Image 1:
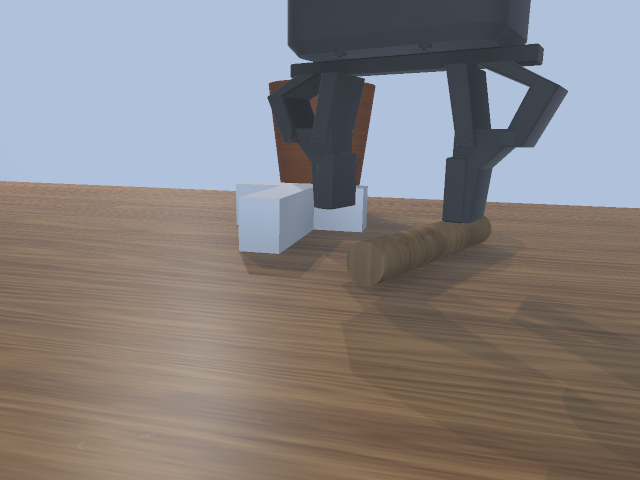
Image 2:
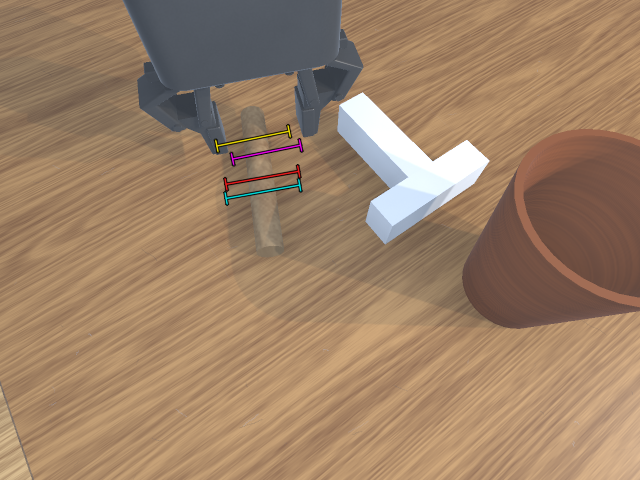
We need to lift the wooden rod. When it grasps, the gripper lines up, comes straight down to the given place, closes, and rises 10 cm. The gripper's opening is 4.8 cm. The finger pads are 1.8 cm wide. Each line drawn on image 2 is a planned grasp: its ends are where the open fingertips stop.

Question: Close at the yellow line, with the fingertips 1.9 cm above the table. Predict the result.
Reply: The fingers miss it, and close on air.
